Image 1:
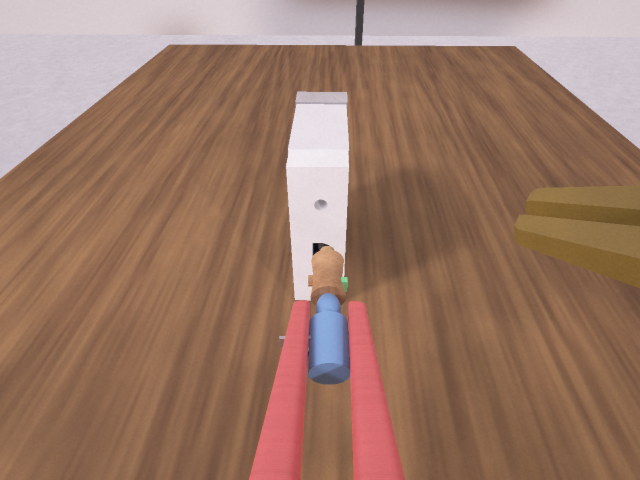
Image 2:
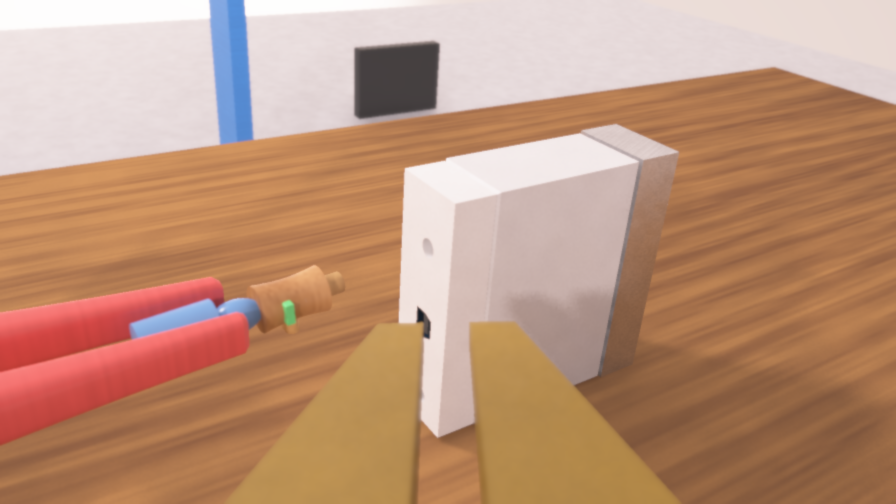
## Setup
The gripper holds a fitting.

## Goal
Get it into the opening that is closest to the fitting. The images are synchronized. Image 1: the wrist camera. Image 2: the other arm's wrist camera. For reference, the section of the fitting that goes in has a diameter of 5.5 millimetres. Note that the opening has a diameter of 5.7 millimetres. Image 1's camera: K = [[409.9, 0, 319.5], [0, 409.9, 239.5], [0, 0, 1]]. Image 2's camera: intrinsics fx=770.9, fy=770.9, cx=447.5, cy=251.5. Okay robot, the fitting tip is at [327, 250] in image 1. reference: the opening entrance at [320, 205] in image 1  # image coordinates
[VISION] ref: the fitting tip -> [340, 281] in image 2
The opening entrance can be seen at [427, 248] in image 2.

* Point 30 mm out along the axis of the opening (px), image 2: [327, 273]
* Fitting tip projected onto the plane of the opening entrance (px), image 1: [328, 207]
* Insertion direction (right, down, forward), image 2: [0.83, -0.22, 0.51]
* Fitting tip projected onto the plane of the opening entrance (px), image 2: [433, 257]
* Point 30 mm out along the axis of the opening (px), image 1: [318, 251]
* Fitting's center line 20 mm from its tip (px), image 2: [265, 306]
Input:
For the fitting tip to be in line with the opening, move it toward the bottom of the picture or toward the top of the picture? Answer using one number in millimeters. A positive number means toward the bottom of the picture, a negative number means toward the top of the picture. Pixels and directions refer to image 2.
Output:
-2.8
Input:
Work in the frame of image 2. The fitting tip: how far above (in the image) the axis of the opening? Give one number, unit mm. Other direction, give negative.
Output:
-2.8
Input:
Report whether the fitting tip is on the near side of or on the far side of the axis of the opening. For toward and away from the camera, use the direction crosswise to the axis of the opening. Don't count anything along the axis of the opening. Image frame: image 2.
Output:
Near side
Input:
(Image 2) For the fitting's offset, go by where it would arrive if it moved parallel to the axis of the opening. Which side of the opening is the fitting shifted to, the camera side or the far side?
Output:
The camera side, 1.9 mm.
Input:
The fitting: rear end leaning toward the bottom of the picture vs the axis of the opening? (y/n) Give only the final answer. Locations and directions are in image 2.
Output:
Yes
